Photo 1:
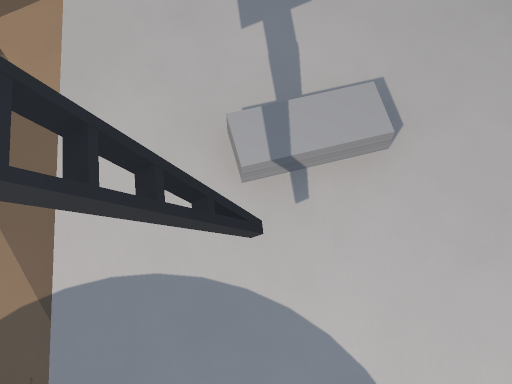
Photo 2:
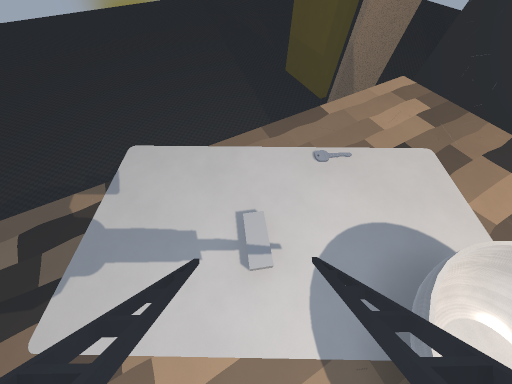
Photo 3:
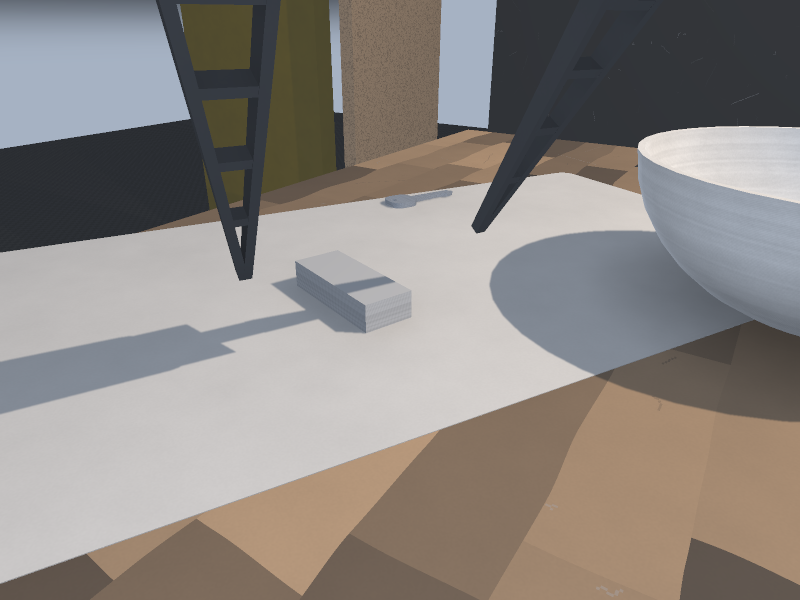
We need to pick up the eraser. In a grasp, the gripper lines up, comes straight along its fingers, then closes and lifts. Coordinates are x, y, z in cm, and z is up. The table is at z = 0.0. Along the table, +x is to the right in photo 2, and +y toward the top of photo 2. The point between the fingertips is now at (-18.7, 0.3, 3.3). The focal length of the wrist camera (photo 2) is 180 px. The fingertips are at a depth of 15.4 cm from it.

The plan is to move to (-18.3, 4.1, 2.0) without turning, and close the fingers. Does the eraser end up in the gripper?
No

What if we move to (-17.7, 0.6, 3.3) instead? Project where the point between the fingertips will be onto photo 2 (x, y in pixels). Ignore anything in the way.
(266, 256)

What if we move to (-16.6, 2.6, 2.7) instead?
(277, 235)

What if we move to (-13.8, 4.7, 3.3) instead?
(305, 213)

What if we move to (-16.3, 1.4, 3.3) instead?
(282, 246)

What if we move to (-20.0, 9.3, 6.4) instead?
(241, 156)

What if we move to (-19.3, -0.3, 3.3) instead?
(247, 267)

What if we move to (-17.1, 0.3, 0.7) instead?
(271, 265)

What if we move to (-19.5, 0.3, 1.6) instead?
(246, 263)
